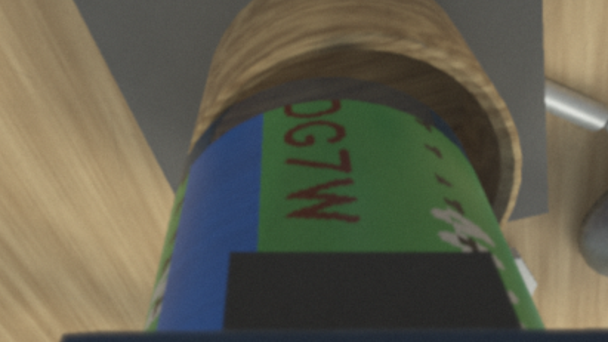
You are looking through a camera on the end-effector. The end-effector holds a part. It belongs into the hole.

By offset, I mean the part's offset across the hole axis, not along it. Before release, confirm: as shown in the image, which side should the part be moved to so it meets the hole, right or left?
Right
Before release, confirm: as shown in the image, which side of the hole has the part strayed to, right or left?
Left
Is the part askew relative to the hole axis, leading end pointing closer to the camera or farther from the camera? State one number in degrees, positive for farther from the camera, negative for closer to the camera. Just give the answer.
-1.2
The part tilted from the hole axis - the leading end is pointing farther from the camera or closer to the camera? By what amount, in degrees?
closer, 1.2°
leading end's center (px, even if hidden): [324, 208]
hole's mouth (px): [351, 199]
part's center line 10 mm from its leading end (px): [327, 242]
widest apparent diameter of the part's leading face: 271 px
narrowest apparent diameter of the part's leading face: 217 px
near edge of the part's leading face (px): [307, 84]
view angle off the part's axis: 37.5°
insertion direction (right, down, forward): [-0.01, -0.63, 0.78]
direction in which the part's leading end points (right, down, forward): [-0.02, -0.64, 0.76]
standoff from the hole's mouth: 2.3 mm
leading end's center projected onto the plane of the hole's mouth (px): [323, 201]
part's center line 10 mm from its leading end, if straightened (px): [326, 241]
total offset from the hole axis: 5.6 mm
